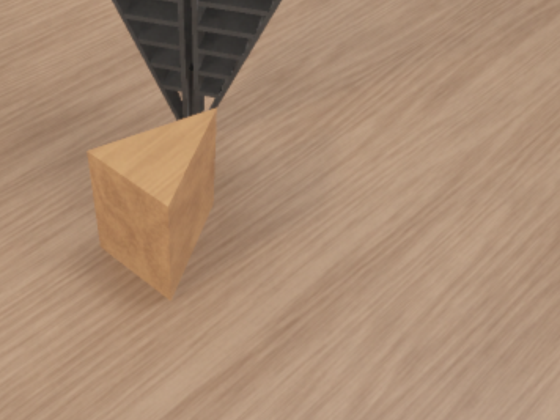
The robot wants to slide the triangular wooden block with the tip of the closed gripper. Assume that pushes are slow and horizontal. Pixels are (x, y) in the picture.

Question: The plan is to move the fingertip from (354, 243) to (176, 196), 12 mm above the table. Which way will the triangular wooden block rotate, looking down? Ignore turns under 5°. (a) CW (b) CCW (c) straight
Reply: b

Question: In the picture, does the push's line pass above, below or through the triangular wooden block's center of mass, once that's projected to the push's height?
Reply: Above it

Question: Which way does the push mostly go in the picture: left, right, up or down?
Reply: left
